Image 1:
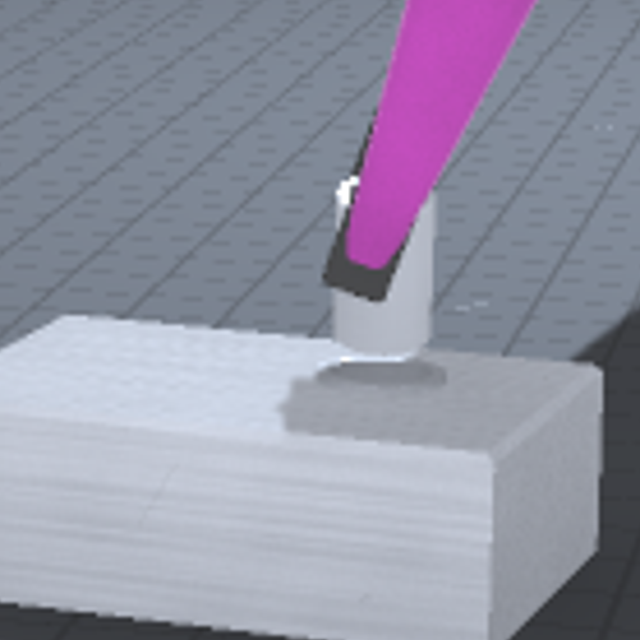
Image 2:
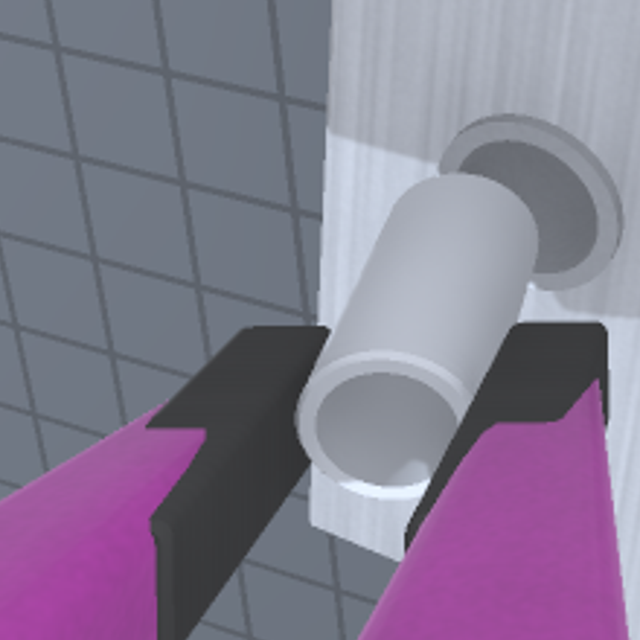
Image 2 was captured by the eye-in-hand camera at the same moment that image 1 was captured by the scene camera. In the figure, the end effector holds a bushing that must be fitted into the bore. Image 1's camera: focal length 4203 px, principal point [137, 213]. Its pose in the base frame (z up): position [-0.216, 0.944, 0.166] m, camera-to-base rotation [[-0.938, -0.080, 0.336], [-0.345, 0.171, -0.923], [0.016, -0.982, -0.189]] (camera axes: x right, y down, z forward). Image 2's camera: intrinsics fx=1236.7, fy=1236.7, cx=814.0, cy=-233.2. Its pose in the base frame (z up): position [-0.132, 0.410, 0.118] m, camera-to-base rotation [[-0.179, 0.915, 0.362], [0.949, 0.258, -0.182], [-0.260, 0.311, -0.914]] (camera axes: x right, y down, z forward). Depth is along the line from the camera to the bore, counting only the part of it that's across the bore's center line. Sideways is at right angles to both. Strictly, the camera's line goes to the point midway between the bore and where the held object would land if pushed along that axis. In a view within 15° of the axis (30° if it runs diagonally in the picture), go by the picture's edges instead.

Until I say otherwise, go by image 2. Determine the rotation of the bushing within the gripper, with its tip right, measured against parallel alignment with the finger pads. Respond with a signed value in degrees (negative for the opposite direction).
0
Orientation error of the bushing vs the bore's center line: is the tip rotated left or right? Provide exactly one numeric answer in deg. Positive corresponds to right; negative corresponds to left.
-12
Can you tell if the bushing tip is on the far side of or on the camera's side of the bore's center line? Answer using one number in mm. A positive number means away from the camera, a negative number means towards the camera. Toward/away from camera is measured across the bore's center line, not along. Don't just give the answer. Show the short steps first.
Image 2: tip at [462, 238], bore at [525, 208]
Image 1: tip at [381, 332], bore at [381, 371]
Let g be the gap along the axis, d the offset away from image 2's camera, and s the offset to the right in image 2
s ≈ -3.0 mm
In image 2 it looks 5.4 mm out along the axis: 0.73 g + 0.68 d + 0.01 s = 5.4
In image 1 it looks 5.6 mm out along the axis: 0.97 g + 0.15 d - 0.17 s = 5.6
Solving: g = 4.8 mm, d = 2.8 mm
So: 2.8
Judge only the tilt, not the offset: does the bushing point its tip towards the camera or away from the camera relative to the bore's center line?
Away
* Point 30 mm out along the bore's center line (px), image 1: [387, 166]
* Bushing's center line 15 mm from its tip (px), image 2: [416, 358]
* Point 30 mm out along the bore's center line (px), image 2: [334, 465]
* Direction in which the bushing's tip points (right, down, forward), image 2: [-0.02, -0.29, 0.96]
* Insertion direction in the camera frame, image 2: [0.26, -0.31, 0.91]
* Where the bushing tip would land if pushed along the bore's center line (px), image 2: [488, 205]
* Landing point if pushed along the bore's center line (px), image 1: [380, 364]
